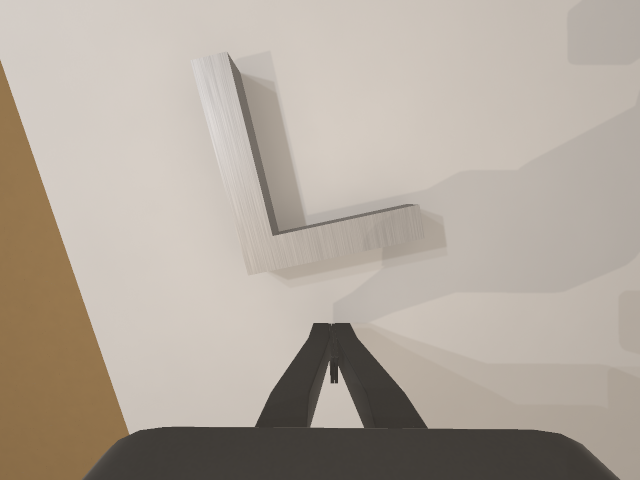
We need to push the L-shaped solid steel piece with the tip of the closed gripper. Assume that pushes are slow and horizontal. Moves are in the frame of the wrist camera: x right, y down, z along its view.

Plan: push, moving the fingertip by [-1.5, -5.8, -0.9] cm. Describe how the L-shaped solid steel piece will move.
It slides along with almost no turn.

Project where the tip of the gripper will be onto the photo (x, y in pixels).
[304, 233]

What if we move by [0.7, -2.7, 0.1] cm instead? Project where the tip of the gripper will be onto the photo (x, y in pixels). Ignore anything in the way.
[343, 286]
